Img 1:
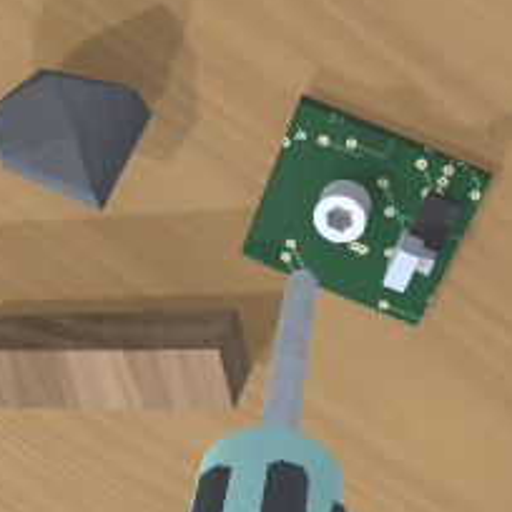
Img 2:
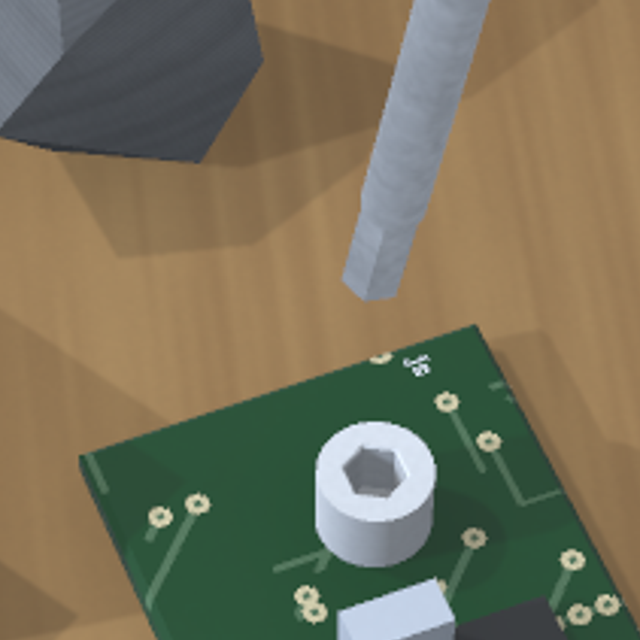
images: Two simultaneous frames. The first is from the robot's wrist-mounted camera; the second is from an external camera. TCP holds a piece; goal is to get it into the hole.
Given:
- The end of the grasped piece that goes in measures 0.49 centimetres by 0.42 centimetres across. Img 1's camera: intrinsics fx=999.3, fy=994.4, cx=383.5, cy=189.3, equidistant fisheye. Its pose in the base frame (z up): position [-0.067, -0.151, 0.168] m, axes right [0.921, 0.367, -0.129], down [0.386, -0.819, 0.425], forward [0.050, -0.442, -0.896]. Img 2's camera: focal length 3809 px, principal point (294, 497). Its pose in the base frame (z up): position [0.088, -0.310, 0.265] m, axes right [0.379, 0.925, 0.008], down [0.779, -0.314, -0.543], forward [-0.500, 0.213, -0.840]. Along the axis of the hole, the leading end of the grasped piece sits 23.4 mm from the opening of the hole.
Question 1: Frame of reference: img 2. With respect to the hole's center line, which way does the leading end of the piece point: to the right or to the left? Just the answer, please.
left
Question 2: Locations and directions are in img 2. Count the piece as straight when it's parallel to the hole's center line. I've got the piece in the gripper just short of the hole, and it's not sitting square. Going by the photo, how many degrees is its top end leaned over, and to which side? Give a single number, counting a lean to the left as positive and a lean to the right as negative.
-8°
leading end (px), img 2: (372, 277)
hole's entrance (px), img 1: (339, 219)
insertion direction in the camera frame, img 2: [-0.01, 0.54, 0.84]
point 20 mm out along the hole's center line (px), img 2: (382, 325)
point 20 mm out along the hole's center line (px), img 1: (318, 274)
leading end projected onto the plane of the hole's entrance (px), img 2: (364, 450)
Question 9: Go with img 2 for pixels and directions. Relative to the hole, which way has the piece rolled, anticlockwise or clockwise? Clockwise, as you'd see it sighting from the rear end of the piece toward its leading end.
anticlockwise
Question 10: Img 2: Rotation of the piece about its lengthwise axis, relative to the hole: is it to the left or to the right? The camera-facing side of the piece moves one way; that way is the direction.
right
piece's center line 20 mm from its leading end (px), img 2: (416, 124)
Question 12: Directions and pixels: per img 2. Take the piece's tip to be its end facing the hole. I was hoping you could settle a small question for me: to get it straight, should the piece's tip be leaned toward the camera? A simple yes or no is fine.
Yes
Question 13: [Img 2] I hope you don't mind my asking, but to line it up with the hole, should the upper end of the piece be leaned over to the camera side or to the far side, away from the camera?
Far side
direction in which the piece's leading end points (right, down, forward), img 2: [-0.14, 0.49, 0.86]
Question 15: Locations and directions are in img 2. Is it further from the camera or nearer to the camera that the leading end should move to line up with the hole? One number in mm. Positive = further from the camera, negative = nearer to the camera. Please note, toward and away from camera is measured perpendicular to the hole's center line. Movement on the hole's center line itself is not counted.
-1.9
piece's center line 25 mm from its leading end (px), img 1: (289, 363)
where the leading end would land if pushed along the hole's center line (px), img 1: (328, 215)
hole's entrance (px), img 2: (375, 471)
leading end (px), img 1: (302, 280)
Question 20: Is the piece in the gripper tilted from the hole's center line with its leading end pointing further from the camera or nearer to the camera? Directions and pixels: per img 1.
further
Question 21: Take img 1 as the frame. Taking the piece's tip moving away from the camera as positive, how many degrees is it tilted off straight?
6°
